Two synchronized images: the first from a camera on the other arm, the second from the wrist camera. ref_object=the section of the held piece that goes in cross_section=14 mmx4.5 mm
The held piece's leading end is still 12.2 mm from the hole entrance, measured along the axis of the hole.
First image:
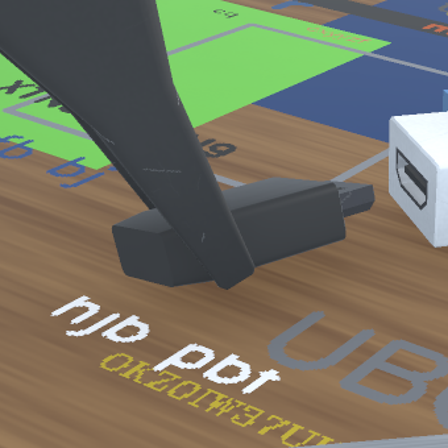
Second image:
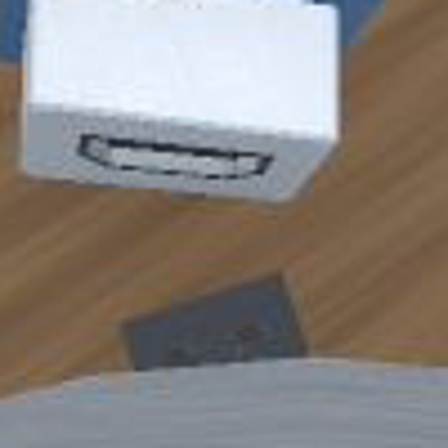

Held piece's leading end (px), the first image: [352, 194]
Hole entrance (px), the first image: [411, 181]
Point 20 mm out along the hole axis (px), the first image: [304, 192]
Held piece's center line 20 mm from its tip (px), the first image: [256, 222]
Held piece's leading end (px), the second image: [202, 300]
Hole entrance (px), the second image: [173, 159]
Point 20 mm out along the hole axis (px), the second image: [169, 390]
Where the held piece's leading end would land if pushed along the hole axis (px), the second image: [204, 163]
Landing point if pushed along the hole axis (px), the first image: [416, 187]
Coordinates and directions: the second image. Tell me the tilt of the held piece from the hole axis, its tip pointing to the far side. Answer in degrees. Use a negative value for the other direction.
-3.4
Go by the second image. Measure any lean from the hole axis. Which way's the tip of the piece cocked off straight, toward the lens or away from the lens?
Toward
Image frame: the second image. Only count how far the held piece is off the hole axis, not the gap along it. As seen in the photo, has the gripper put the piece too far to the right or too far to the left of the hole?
It has put it too far to the right.
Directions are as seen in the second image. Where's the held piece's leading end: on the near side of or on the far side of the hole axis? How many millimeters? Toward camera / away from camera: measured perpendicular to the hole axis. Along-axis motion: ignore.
0.6 mm to the far side
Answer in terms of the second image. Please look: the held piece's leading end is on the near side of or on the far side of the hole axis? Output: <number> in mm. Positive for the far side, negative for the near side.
+0.6
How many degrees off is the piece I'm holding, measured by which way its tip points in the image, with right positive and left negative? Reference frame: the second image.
-18.9°
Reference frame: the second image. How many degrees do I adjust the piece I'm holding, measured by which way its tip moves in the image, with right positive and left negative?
18.9°
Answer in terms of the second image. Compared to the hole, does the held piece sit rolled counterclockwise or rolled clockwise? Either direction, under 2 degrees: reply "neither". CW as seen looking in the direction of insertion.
Counterclockwise
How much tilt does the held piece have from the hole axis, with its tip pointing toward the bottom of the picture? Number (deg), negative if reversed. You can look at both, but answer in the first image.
-7.7
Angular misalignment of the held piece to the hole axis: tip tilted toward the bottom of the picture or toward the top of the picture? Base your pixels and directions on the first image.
Up
